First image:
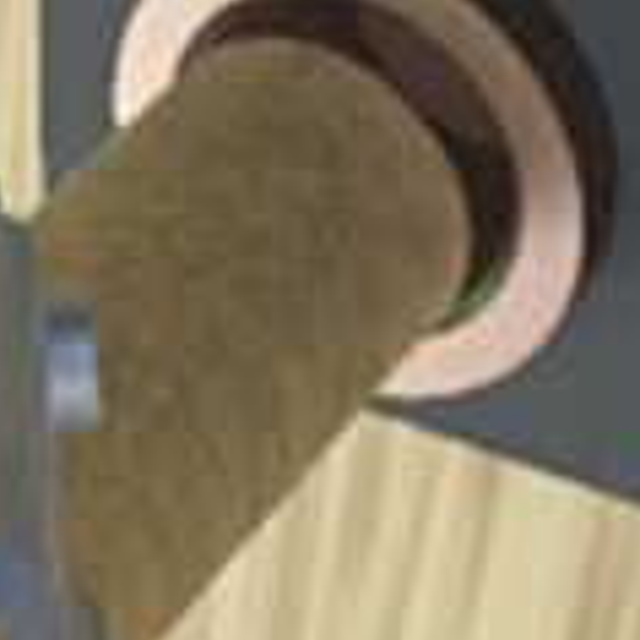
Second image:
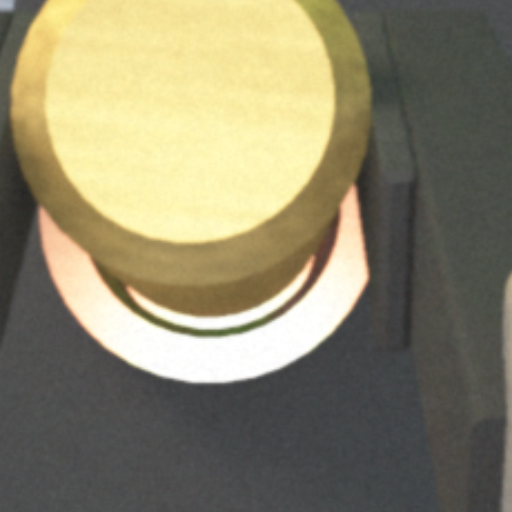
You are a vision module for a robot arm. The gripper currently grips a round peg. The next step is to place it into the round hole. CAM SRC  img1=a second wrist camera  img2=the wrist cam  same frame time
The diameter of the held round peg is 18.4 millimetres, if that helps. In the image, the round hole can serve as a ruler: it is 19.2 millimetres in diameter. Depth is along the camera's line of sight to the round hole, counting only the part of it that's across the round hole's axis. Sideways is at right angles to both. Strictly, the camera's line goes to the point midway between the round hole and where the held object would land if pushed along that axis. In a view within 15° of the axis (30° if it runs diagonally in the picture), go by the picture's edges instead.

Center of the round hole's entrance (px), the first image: (340, 165)
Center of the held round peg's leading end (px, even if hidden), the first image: (324, 180)
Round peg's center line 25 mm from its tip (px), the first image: (85, 426)
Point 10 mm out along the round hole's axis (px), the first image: (251, 255)
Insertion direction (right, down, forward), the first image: [0.55, -0.36, 0.75]
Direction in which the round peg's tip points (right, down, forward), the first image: [0.55, -0.36, 0.75]
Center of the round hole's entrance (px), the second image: (210, 205)
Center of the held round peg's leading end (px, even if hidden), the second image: (210, 202)
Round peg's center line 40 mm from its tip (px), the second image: (195, 125)
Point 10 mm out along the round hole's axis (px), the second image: (208, 191)
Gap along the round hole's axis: 1.7 mm
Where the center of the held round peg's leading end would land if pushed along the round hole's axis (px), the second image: (210, 204)
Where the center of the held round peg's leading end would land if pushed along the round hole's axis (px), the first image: (339, 165)
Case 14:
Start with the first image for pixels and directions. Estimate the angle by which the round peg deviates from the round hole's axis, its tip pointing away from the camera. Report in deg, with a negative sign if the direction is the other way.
0
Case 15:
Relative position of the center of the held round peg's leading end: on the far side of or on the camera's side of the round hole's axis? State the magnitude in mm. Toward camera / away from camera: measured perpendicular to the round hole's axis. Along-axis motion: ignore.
0.0 mm
